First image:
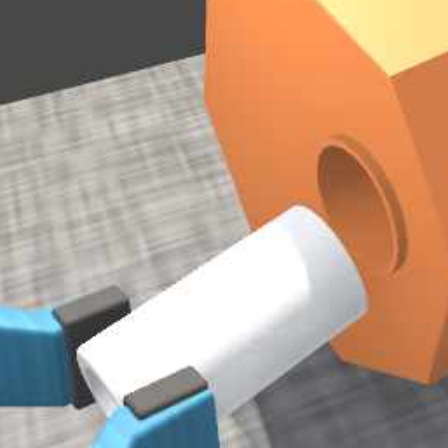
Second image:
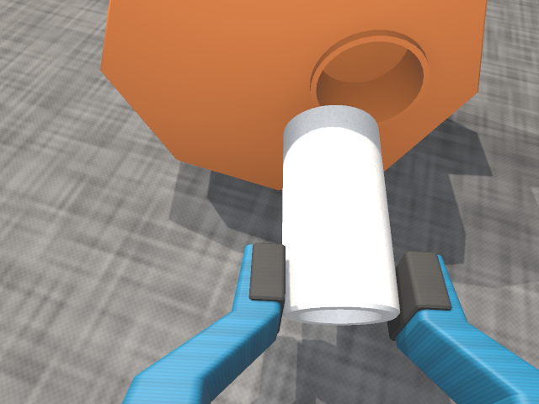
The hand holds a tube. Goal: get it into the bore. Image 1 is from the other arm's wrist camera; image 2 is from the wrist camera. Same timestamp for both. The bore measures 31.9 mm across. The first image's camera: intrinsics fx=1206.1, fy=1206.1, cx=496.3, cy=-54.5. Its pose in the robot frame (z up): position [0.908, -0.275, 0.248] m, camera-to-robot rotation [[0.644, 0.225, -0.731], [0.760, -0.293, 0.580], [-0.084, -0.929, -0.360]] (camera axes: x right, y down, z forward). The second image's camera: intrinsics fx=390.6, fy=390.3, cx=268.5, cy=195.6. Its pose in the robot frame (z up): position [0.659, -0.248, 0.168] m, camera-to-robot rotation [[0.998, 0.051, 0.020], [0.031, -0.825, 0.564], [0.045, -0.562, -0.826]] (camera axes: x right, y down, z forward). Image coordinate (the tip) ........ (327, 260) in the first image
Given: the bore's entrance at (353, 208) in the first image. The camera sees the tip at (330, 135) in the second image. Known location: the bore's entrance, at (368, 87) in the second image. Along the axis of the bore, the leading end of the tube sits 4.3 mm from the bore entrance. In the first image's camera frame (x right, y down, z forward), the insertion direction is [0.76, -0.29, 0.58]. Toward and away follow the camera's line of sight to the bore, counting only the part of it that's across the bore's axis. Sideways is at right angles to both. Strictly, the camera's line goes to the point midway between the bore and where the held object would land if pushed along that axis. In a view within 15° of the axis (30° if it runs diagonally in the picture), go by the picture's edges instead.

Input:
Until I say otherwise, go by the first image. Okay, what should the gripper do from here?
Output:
Swing the tube's rear end 7° up in the image and 4° toward the camera, pivoting on its tip. Shift the tube 8.3 mm up in the image and 17.6 mm toward the camera. Then push it straight in.
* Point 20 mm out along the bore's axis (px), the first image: (281, 244)
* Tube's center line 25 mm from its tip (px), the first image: (242, 320)
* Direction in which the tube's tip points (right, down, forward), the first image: [0.73, -0.42, 0.53]
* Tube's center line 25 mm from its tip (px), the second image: (333, 202)
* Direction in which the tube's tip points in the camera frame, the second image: [0.03, -0.90, 0.44]
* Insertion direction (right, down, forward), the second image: [0.03, -0.83, 0.56]
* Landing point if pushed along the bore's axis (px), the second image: (329, 126)
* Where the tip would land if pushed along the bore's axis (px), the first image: (342, 252)
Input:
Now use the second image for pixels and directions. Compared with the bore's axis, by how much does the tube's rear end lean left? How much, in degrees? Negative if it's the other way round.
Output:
2
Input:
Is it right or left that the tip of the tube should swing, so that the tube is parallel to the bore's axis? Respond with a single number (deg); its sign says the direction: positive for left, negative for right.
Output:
2
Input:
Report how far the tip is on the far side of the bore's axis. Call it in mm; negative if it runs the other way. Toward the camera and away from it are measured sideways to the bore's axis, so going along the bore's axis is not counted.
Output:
13.8
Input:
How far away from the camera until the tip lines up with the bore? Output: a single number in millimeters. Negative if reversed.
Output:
-13.8
